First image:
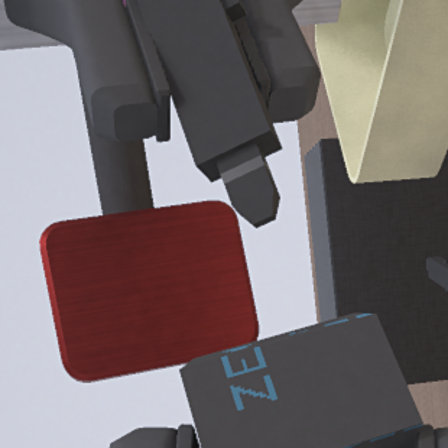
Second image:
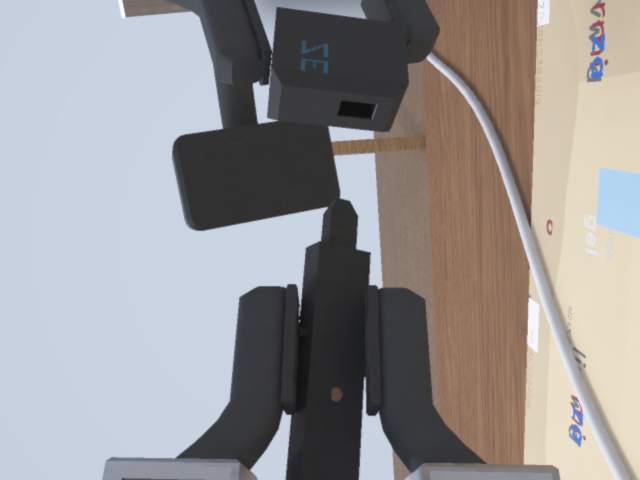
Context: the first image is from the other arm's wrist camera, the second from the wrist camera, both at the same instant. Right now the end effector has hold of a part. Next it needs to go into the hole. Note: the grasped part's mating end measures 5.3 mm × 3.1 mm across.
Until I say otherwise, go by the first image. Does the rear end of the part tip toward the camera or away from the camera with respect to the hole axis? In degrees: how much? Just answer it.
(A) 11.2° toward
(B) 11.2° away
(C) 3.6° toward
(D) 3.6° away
A
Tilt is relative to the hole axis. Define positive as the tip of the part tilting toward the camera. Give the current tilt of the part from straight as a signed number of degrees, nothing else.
-11.2
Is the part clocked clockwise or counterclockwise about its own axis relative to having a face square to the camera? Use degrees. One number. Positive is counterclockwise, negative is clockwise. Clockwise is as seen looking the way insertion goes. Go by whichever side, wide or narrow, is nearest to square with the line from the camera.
-9.7
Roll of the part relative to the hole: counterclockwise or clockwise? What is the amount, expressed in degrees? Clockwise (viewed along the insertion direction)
Clockwise, 19.7°
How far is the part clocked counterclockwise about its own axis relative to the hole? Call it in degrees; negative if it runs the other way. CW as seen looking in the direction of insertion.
-19.7
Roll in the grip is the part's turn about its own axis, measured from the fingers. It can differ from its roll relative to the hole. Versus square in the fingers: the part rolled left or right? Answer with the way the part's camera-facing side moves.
Left
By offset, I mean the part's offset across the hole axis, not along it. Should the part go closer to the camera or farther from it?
Farther
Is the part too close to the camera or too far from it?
Too close
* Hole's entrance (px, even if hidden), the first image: (306, 347)
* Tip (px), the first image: (264, 222)
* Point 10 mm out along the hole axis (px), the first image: (281, 281)
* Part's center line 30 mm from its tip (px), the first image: (188, 20)
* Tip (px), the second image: (341, 200)
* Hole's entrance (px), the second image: (356, 110)
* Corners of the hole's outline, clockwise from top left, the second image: (341, 100), (376, 104), (371, 119), (337, 115)
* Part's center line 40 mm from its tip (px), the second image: (324, 441)
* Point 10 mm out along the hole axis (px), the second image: (357, 157)
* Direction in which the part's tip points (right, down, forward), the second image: [0.08, -0.95, 0.30]
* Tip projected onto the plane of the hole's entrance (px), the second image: (341, 141)
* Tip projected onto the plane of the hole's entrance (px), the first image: (297, 310)
